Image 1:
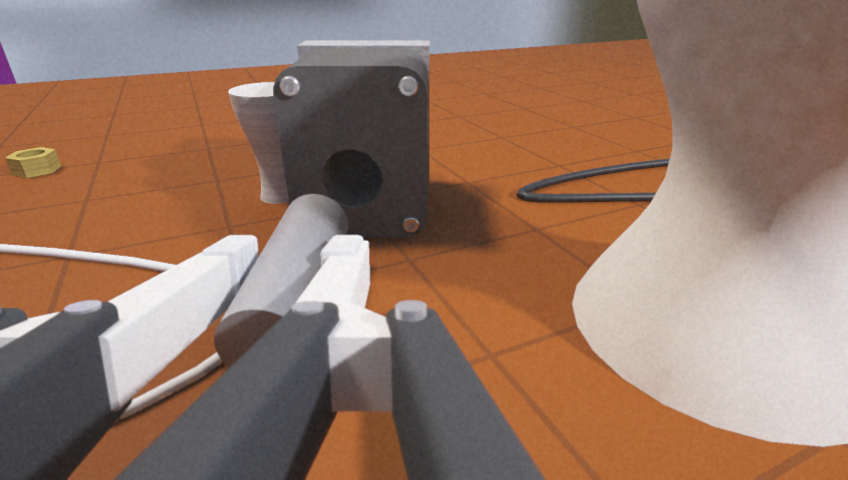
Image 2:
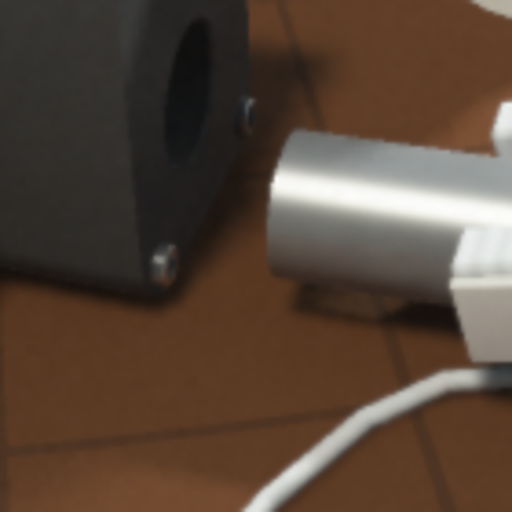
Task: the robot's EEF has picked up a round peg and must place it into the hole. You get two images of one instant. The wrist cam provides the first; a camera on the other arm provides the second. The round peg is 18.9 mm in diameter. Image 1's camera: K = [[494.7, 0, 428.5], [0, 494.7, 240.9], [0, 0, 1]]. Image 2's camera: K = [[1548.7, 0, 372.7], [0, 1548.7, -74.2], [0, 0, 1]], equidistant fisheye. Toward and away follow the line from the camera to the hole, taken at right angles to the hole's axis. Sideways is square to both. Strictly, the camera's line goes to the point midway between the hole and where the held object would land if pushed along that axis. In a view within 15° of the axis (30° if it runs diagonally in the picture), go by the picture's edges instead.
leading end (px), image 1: [316, 222]
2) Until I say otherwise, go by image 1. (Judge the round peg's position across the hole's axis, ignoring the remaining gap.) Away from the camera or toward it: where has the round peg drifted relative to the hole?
Away from it
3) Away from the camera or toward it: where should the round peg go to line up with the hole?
Toward it
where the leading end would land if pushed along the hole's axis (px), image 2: [172, 184]
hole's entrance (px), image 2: [191, 94]
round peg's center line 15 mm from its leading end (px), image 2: [405, 221]
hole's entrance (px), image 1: [351, 179]
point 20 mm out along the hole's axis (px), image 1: [342, 205]
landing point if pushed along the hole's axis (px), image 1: [325, 202]
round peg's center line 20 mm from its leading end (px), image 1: [301, 256]
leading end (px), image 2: [288, 203]
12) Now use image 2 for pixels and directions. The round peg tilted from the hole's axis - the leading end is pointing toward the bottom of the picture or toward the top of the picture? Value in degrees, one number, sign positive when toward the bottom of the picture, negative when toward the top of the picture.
0
